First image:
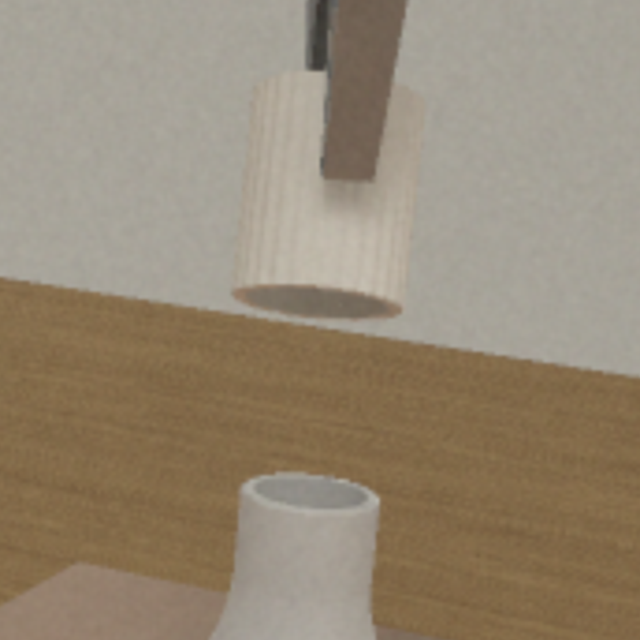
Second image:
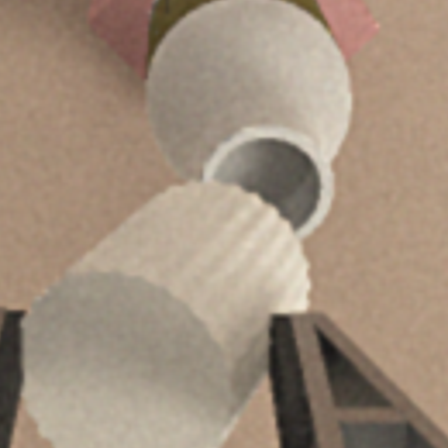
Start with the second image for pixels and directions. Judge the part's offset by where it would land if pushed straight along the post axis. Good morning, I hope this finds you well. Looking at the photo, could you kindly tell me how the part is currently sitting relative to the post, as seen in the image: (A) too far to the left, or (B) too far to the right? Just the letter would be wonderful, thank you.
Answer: A

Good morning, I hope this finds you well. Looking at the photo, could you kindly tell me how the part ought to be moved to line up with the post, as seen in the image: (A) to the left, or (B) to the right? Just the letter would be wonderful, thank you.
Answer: B

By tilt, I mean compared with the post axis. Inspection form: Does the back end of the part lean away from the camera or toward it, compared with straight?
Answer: The back end leans 7° toward the camera.

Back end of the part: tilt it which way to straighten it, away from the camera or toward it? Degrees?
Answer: Away from the camera, 7°

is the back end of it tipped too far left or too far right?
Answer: left
